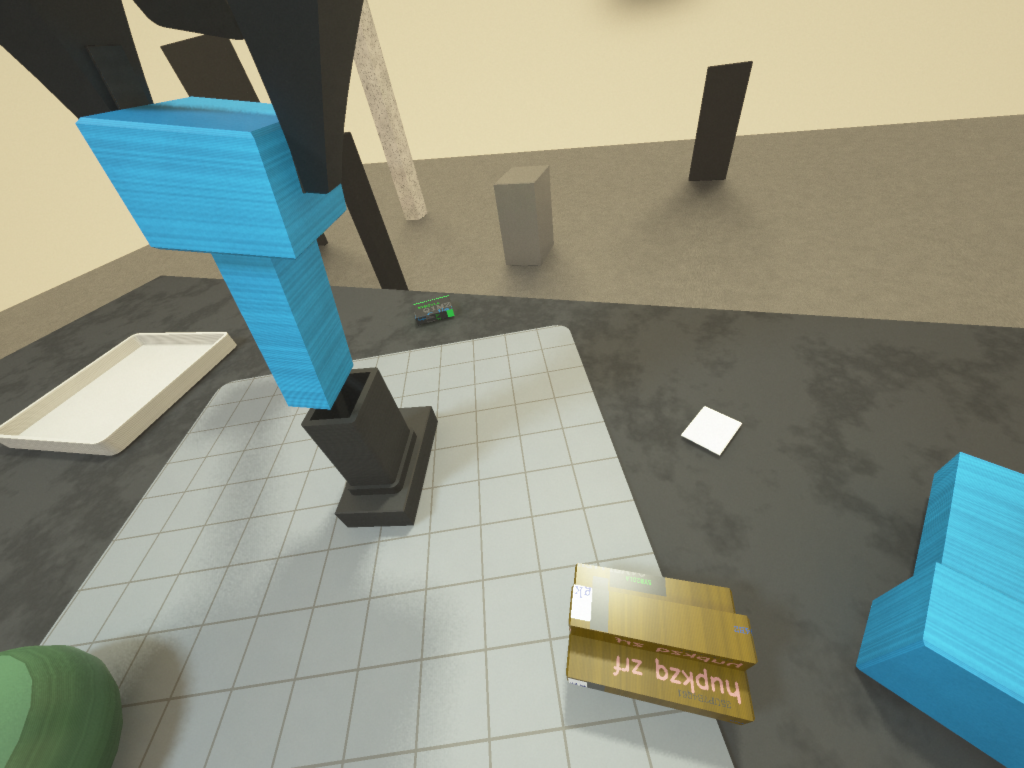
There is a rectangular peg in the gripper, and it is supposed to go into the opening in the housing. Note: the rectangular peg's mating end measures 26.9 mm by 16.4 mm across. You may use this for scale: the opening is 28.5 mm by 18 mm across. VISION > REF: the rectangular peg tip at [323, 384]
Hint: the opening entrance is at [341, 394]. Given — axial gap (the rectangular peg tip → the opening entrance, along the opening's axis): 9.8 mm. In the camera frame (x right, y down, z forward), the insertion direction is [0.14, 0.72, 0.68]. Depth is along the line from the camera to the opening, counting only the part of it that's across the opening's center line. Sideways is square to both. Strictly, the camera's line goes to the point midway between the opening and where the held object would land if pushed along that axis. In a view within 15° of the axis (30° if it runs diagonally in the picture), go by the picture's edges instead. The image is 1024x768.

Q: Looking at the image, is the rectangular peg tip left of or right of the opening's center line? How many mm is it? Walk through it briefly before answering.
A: Tip at [323, 384], opening at [341, 394]
Gap along the axis ≈ 9.8 mm
Pushed straight in, it lands at [333, 400]
Its miss has a component of 9.8 px left
Scale that way ≈ 2.45 px/mm
Offset = 9.8 / 2.45 = 4.0 mm
So: 4.0 mm left

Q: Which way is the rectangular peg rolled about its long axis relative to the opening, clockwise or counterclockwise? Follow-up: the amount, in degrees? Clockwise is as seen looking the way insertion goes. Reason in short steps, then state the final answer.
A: Across its tip, its midline runs from [303, 383] to [342, 386]
Matched to the opening, that would run from [303, 383] to [342, 386]
So it's rolled about 0°
So: 0 degrees

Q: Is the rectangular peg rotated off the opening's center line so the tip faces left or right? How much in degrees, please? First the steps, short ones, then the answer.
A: Tip at [323, 384]
50 mm back along its center line: [280, 274]
If it were straight, that would be at [249, 275]
The difference has a component of 26.5 px right
At about 3.34 px/mm, that's 26.5 / 3.34 = 7.9 mm
Its upper end leans asin(7.9 / 50) = 9° that way, so its tip points left
So: 9 degrees left

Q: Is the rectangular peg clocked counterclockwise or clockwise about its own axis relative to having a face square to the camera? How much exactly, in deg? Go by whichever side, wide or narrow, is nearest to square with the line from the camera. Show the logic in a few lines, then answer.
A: Across its tip, its midline runs from [303, 383] to [342, 386]
Square to the camera, that would run from [302, 391] to [343, 378]
So it's rolled about 34° clockwise
So: 34 degrees clockwise

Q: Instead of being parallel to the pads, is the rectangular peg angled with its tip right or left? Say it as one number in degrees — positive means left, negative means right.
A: 0
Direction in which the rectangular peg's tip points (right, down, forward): [-0.07, 0.72, 0.69]
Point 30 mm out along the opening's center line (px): [307, 341]
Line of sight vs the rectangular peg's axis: 50 degrees
